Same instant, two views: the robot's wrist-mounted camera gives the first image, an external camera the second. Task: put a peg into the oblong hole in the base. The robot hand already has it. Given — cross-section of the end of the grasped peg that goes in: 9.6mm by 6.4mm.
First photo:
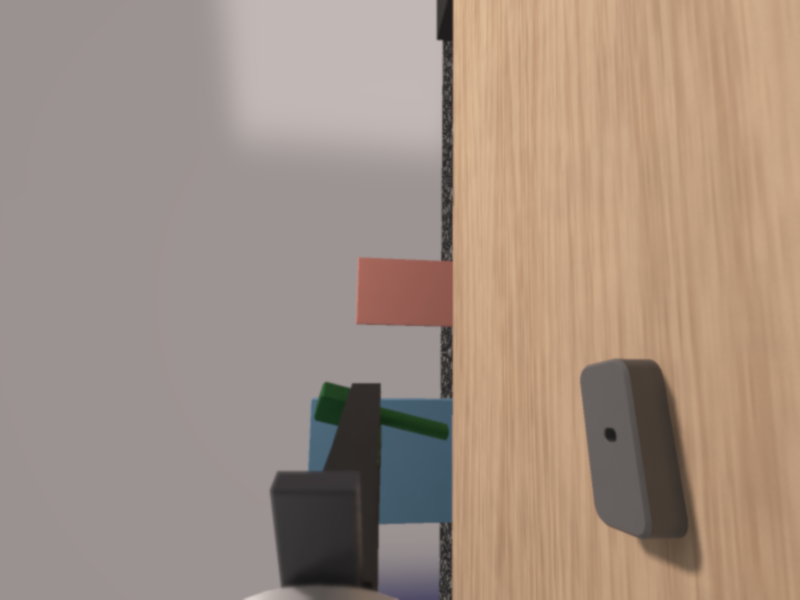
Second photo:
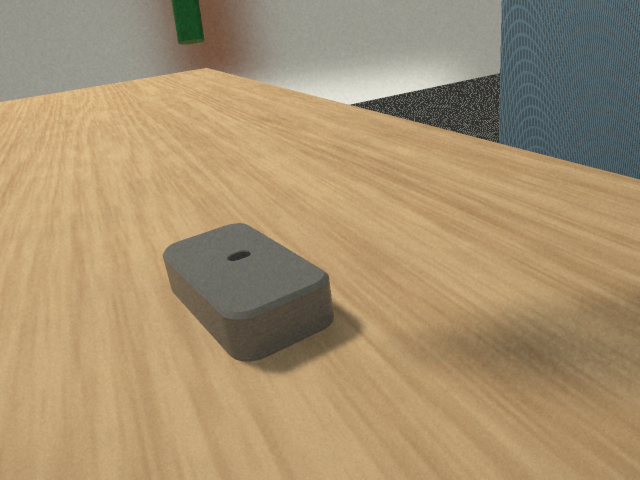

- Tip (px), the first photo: (445, 432)
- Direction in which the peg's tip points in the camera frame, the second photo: [0.12, 0.98, 0.16]
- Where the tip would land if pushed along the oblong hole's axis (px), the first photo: (608, 431)

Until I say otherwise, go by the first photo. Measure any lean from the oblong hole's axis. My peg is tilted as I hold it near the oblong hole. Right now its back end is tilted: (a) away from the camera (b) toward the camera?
b

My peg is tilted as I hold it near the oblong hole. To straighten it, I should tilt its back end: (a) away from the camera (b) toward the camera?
a
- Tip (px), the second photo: (191, 41)
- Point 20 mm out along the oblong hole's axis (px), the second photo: (230, 212)

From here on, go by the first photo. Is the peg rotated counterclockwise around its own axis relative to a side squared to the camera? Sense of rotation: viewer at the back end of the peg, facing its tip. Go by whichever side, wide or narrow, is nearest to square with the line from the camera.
No
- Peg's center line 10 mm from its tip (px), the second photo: (187, 12)

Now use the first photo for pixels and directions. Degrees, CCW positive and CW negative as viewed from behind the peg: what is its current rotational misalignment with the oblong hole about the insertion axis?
-33.9°

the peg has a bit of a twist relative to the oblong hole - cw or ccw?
cw
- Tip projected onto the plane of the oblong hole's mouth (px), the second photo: (235, 254)
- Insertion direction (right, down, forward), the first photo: [0.99, 0.03, 0.11]

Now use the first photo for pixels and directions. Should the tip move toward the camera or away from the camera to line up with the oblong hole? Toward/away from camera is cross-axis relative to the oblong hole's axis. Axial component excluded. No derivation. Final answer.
Toward
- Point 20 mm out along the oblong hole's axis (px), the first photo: (573, 435)

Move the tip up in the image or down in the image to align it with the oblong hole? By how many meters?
0.0018 m down

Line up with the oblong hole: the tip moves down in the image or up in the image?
Down
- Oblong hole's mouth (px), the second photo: (239, 255)
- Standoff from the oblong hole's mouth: 0.0864 m
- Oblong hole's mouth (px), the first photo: (609, 435)
